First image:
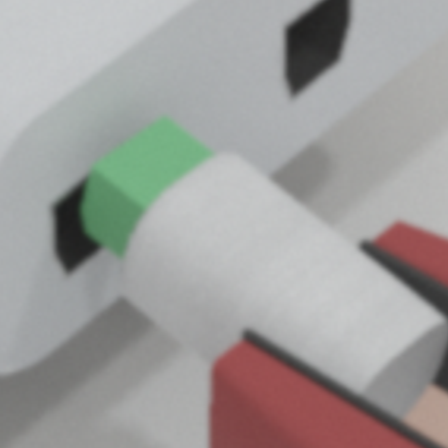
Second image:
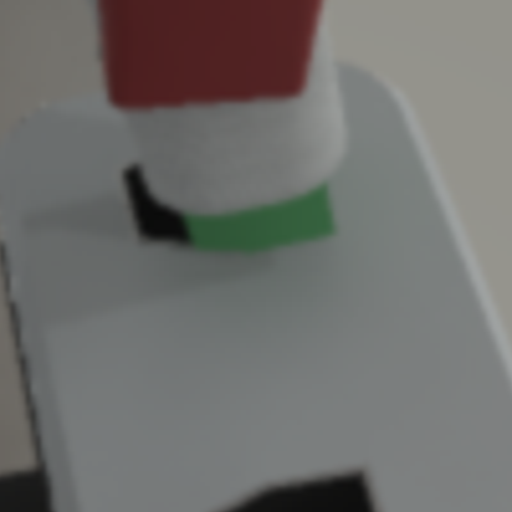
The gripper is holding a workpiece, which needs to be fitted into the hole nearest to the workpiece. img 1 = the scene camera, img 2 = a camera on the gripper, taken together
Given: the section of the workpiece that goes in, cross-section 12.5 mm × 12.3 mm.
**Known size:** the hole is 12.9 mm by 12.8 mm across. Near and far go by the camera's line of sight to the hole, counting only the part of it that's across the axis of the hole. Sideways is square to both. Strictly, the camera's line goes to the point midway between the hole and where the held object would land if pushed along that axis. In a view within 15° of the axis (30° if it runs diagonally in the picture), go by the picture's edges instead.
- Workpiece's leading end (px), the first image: (119,176)
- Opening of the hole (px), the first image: (92,215)
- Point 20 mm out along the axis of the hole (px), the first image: (224,300)
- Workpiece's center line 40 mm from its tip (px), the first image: (385,389)
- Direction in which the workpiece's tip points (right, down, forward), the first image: [-0.74, -0.56, 0.38]
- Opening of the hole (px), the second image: (199,192)
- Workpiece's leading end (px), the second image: (256,201)
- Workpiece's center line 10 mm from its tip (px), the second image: (238,125)
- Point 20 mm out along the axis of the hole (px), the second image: (193,28)
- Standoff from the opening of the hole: 1.1 mm
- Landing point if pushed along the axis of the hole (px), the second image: (256,210)
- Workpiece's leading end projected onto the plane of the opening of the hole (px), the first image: (111,171)
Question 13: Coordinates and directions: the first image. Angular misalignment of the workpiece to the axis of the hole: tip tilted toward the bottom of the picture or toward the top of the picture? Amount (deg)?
Up, 6°
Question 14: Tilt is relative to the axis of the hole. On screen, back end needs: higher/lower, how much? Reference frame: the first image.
Higher, 6°
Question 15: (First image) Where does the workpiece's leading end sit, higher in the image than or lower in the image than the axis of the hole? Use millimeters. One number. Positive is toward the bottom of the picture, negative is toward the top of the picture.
-5.4
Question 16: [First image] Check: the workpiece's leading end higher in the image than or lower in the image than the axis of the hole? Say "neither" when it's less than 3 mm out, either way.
Higher
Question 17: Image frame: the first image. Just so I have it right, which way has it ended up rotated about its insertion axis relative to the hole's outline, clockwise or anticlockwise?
Clockwise
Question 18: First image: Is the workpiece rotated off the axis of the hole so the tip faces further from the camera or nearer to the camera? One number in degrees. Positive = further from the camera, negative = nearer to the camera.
-7
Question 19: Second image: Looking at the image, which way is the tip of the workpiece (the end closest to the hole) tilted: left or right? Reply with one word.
right
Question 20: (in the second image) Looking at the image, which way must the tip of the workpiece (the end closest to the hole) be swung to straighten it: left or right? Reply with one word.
left
